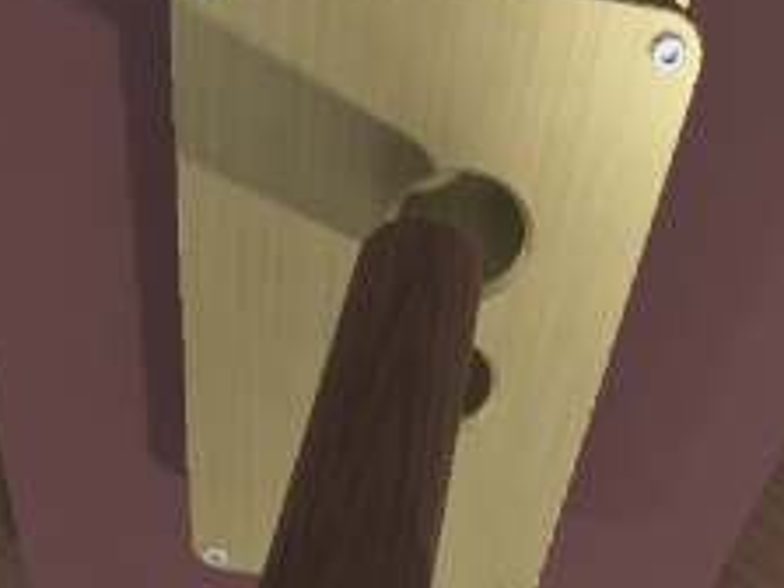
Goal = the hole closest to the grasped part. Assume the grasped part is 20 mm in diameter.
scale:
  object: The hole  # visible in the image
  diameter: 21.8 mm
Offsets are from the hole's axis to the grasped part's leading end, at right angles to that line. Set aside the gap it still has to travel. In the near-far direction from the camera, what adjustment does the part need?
Move it farther from the camera.

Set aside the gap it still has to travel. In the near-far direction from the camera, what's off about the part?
It's too near the camera.

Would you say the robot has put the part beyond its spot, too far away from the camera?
No

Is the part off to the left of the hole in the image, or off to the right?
It's off to the left.

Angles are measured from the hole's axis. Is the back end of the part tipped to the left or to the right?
left
